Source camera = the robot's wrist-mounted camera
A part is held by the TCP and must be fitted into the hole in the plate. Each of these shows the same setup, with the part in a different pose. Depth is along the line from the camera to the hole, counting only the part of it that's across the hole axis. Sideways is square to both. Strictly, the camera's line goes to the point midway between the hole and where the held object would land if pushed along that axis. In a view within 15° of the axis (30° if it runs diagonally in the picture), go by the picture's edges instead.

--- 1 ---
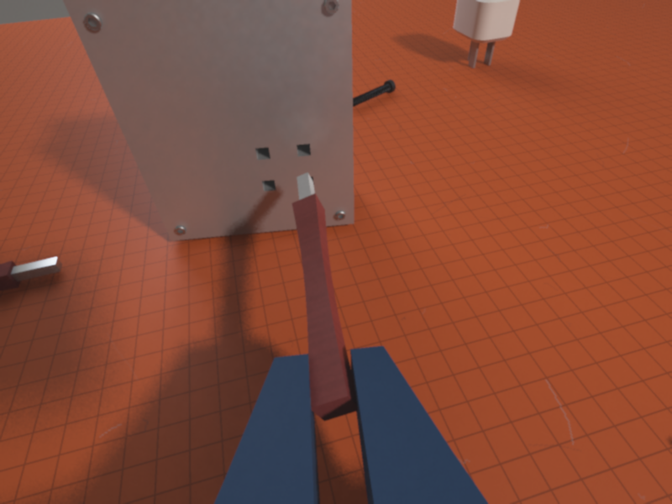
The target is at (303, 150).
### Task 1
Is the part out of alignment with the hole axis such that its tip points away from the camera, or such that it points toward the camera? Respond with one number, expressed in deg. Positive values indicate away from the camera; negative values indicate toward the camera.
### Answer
0
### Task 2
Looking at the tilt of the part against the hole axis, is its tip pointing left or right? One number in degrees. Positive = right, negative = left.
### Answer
-2
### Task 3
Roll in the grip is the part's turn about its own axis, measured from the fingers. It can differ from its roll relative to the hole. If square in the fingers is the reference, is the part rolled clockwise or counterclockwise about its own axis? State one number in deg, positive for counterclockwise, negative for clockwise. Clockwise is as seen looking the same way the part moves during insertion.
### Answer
20
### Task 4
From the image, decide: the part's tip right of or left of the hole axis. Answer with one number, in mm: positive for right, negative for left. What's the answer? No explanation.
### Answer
-0.3

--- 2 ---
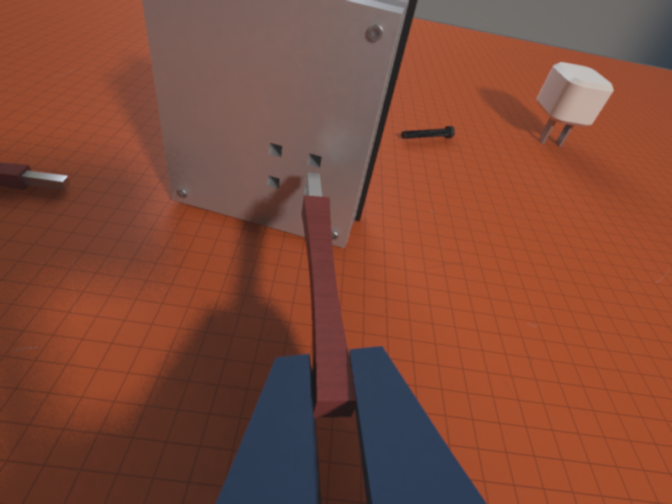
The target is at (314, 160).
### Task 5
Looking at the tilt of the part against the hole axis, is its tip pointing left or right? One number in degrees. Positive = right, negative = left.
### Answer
-18
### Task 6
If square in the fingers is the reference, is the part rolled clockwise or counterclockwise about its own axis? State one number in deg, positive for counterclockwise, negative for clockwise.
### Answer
-12
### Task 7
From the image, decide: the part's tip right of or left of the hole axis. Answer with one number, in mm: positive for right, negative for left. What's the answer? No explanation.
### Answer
2.2

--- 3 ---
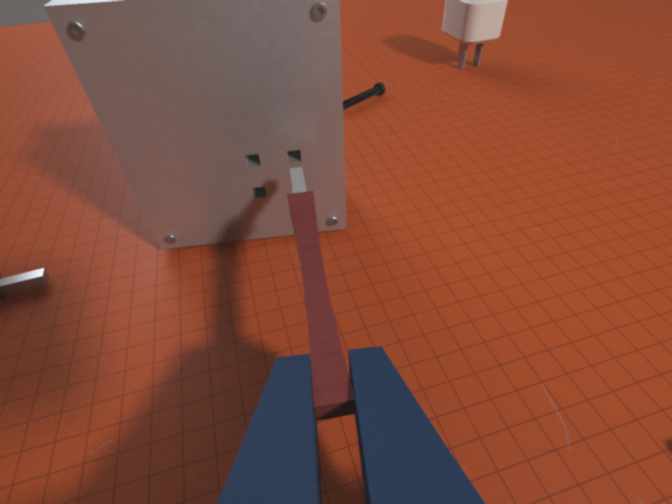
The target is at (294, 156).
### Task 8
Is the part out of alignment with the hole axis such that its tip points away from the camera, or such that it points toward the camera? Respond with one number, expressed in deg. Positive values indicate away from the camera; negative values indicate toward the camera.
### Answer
-2
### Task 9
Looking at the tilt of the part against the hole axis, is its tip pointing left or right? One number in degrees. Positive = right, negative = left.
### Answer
-2
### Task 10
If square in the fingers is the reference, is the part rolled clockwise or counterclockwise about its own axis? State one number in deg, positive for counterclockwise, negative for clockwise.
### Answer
0
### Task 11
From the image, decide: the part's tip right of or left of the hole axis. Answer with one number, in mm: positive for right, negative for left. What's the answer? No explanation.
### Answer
0.2

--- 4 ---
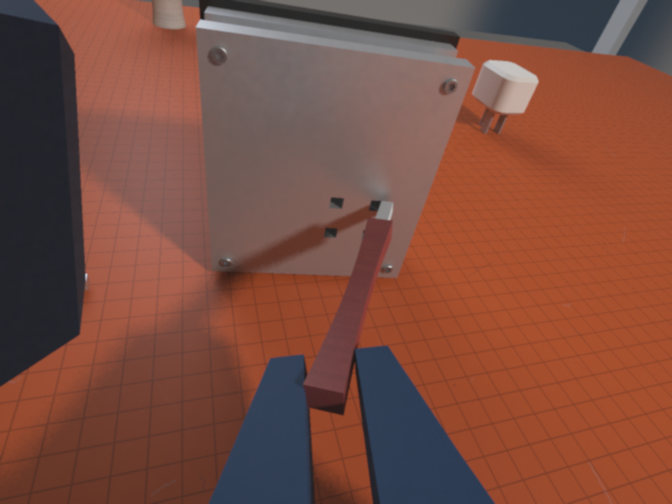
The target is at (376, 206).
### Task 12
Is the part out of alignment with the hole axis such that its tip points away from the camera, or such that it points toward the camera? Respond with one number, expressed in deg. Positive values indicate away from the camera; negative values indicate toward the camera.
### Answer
14
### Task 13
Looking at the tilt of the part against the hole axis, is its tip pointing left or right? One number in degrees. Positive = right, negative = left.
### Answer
17
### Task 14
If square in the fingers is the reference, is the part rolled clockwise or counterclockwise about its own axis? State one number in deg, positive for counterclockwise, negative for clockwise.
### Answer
-3
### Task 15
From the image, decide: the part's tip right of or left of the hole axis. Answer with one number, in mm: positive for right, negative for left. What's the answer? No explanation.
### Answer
3.6

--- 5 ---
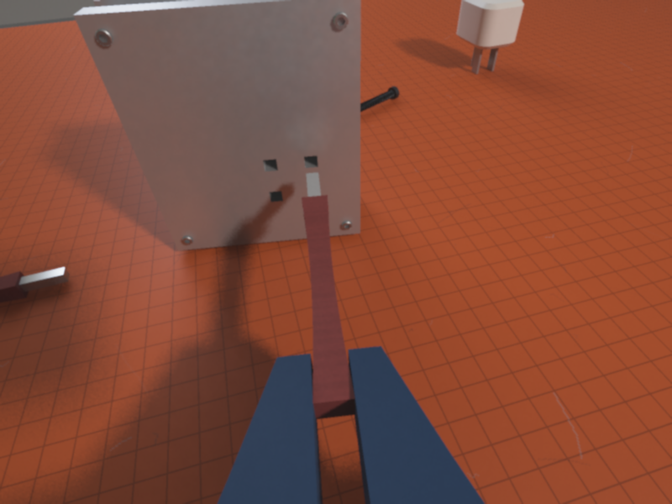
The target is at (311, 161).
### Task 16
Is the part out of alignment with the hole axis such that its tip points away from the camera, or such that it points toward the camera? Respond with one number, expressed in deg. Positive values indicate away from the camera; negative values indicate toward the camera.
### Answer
0
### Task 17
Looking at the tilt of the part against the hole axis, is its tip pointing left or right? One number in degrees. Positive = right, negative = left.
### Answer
0
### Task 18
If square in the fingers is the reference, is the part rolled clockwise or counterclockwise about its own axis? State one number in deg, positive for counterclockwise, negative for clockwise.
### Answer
0
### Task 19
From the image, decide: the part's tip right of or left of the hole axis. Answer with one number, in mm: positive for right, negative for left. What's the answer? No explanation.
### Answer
0.0

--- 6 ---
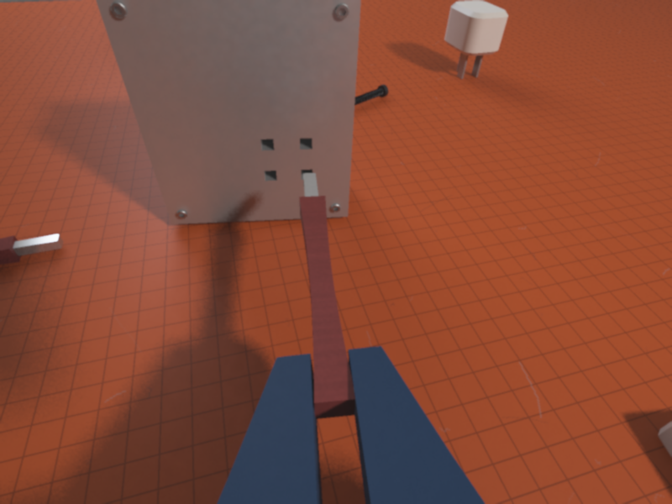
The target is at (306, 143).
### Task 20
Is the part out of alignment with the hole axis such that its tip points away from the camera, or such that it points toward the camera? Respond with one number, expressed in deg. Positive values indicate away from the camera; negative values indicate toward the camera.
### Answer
0
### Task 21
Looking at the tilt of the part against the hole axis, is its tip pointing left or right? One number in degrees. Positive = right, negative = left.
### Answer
0
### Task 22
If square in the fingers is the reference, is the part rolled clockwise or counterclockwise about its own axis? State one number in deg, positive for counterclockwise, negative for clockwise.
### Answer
-4
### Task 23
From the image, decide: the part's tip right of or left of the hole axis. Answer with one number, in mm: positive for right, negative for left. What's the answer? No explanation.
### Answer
0.0

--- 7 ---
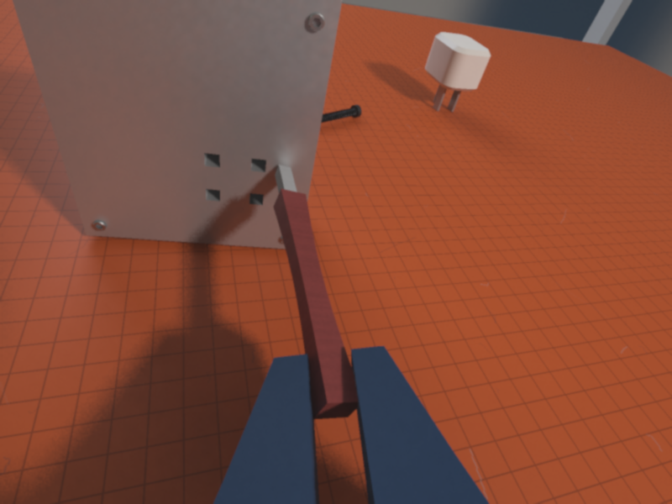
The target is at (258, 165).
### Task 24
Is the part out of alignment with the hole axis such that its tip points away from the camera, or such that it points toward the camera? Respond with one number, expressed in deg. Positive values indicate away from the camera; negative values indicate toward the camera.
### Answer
-2
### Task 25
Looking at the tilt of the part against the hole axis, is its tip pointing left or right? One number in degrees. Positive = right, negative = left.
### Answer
-8
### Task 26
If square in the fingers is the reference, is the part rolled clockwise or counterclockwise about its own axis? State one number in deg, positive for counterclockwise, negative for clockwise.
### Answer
-27
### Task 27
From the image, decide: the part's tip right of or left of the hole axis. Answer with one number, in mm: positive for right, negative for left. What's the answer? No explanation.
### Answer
7.6

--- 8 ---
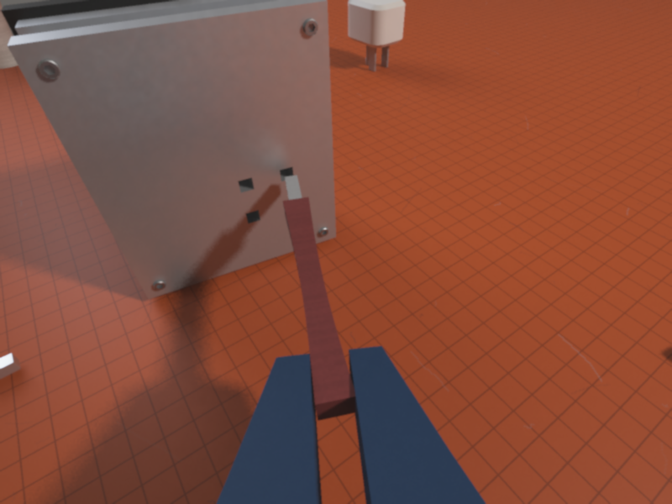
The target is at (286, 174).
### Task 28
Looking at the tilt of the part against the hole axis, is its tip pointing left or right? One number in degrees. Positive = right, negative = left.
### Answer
13
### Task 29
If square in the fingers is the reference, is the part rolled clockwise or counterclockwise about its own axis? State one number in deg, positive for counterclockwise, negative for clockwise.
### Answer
0
